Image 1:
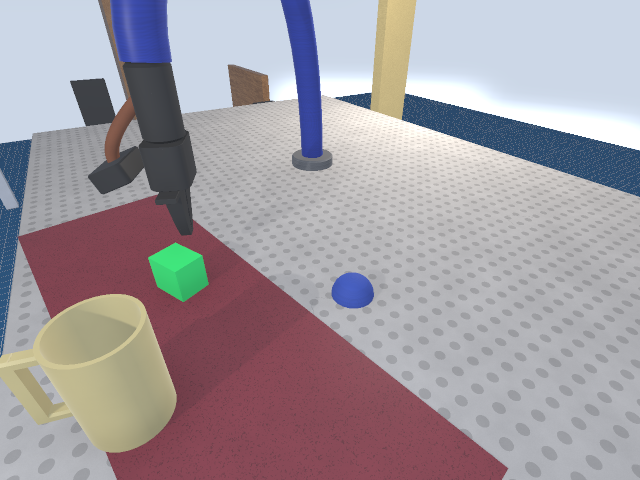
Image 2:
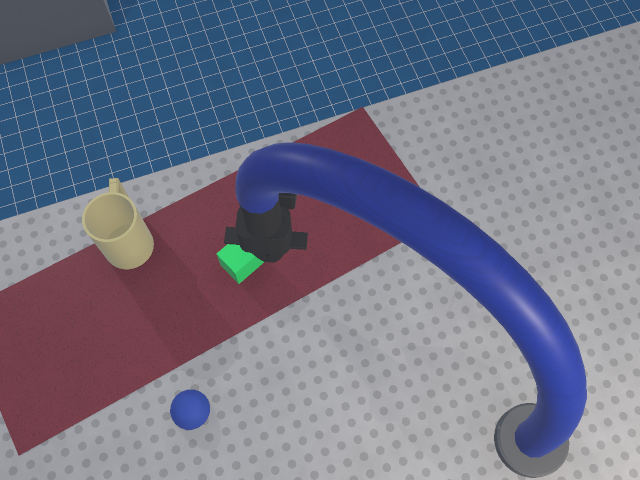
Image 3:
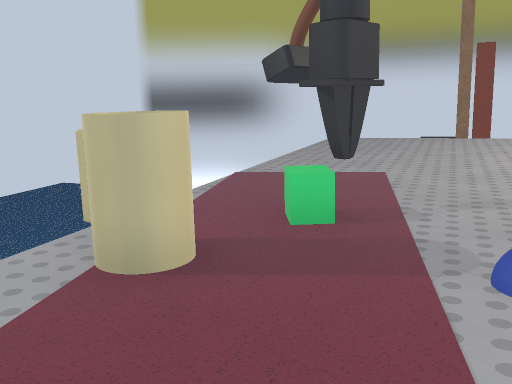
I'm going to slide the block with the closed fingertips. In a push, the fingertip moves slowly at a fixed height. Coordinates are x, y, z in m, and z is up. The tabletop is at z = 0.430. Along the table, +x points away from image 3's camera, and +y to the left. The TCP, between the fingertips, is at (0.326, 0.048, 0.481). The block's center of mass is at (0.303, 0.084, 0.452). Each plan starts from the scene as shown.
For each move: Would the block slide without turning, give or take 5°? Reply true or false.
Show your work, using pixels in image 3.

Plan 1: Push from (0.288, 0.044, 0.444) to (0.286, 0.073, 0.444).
Center of mass: (308, 193)
Path: (355, 205) to (322, 206)
Looking along the push, its line passes 0.018 m left of the center of mass.
Pushing on the left turns it clockwise.
Answer: false

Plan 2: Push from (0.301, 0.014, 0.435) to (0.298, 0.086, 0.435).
Center of mass: (308, 193)
Path: (384, 211) to (306, 213)
Looking along the push, its line passes 0.005 m left of the center of mass.
Pushing on the left turns it clockwise.
Answer: false

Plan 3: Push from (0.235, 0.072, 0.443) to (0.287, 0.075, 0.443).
Center of mass: (308, 193)
Path: (331, 221) to (320, 207)
Looking along the push, its line passes 0.008 m right of the center of mass.
Pushing on the right turns it counterclockwise.
Answer: false
